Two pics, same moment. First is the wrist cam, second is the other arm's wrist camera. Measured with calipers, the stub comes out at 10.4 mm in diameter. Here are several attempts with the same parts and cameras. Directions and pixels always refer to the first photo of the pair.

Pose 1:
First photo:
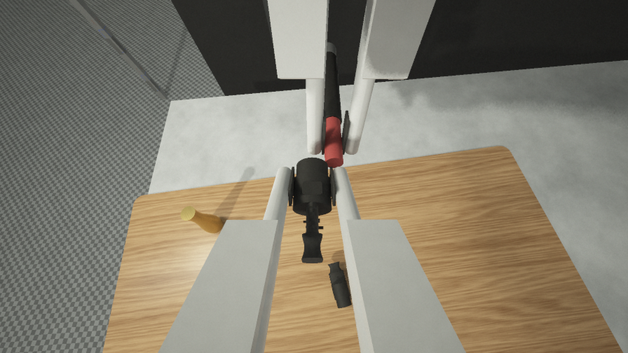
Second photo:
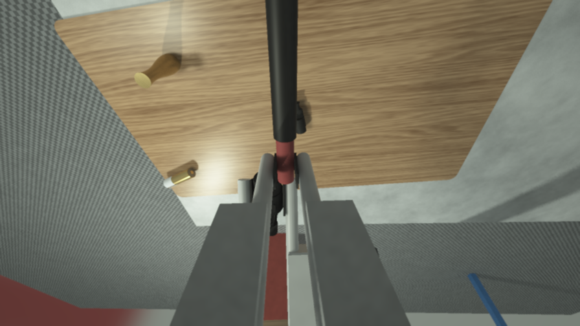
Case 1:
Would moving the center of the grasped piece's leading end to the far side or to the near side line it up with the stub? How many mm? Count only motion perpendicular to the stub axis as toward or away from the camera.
near side, 2 mm
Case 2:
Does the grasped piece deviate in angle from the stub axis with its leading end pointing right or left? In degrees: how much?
0°
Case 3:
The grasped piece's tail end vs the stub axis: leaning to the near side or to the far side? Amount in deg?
0°
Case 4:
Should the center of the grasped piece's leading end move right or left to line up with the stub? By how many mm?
right, 12 mm
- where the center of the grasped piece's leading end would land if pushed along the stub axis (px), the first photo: [312, 165]

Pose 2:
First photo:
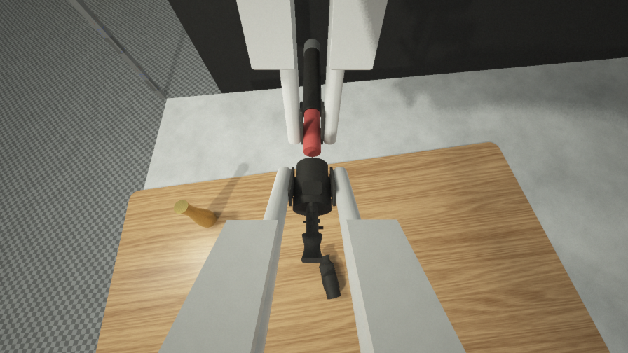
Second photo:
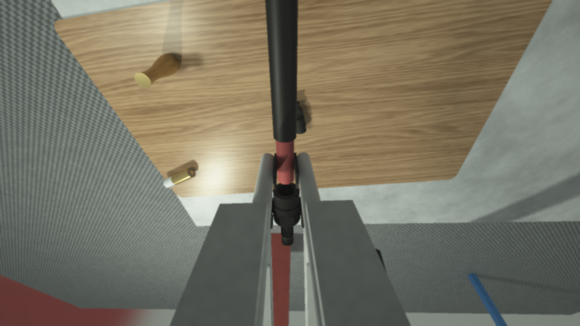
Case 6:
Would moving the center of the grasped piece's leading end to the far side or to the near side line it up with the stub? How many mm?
0 mm
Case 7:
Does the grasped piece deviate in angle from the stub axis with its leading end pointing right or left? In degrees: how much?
0°
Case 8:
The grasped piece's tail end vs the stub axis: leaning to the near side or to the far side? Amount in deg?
0°
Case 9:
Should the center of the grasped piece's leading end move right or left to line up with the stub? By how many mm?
0 mm
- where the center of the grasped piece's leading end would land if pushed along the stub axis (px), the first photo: [312, 152]

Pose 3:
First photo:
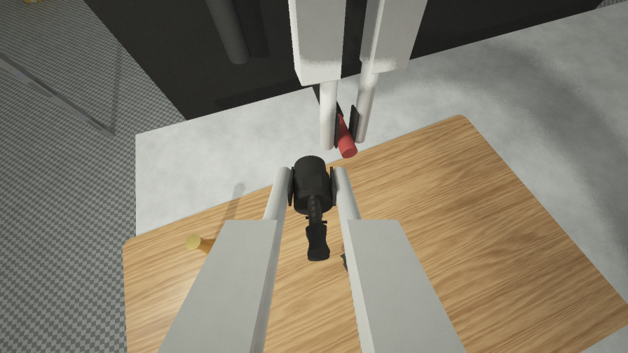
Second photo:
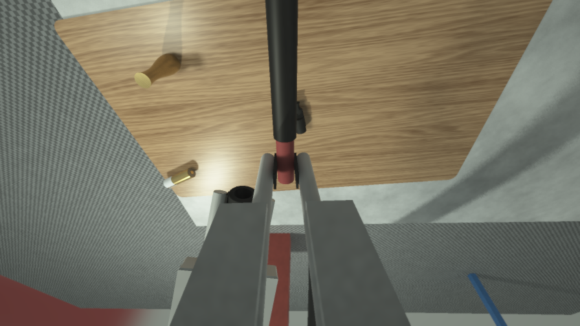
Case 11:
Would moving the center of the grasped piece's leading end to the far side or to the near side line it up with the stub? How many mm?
far side, 13 mm
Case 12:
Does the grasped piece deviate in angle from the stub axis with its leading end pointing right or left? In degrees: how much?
right, 8°
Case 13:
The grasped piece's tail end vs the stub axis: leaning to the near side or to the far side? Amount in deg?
near side, 10°
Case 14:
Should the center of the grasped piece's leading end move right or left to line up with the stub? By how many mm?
right, 25 mm
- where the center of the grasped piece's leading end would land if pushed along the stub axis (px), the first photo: [307, 157]

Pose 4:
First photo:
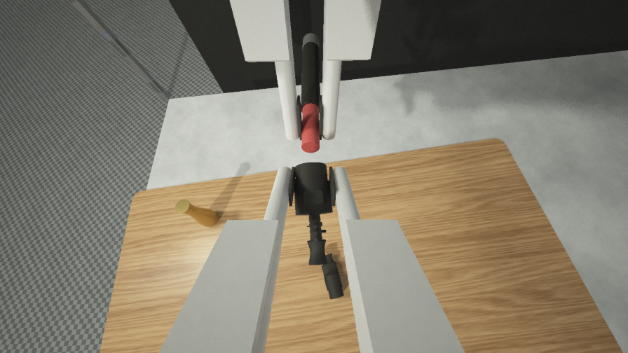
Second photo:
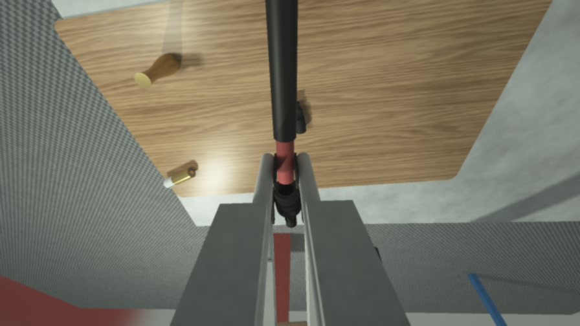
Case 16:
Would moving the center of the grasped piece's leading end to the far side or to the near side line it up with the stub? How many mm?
near side, 3 mm
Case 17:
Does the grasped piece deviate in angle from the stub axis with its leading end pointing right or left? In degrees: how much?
left, 5°
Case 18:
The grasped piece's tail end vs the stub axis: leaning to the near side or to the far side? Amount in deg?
far side, 16°
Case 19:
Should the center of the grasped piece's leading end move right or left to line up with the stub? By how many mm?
0 mm
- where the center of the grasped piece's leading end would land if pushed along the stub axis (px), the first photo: [310, 150]

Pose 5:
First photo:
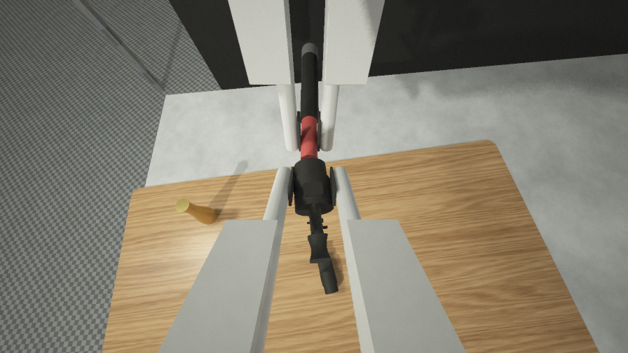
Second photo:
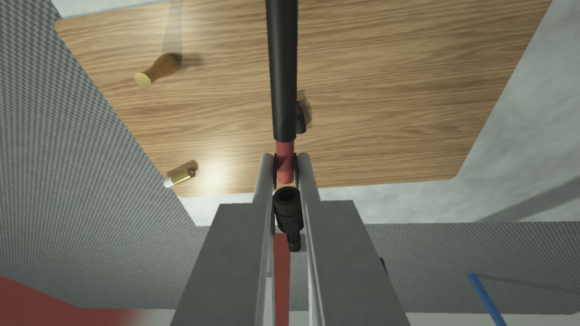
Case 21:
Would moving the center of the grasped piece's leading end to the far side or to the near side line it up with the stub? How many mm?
far side, 6 mm
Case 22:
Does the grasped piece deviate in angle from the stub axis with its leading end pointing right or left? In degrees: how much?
left, 6°
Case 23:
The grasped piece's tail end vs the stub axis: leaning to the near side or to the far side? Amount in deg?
0°
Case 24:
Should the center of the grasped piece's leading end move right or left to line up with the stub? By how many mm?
0 mm
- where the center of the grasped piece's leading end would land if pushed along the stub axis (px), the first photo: [309, 153]

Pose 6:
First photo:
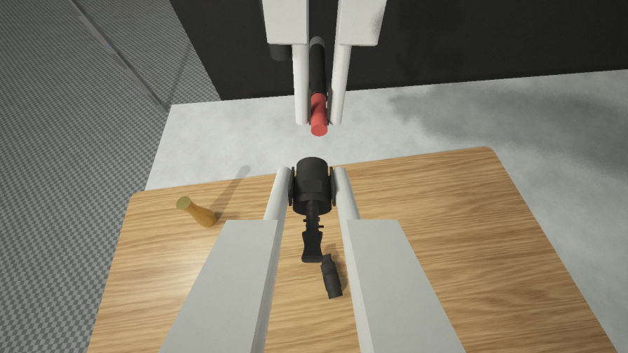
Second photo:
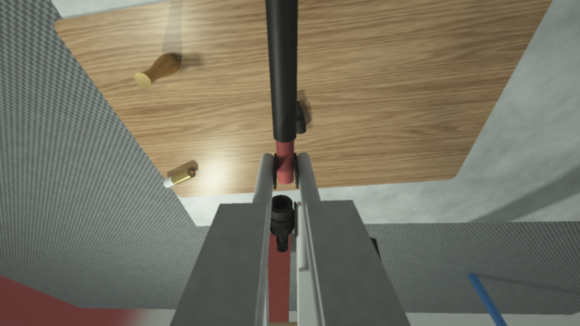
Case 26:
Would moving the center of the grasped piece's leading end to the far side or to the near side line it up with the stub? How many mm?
near side, 3 mm
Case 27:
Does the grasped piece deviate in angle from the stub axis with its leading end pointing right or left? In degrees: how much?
0°
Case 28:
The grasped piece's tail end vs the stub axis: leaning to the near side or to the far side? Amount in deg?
far side, 2°
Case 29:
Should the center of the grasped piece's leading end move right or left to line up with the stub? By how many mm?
right, 4 mm
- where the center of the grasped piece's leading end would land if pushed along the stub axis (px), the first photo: [312, 133]
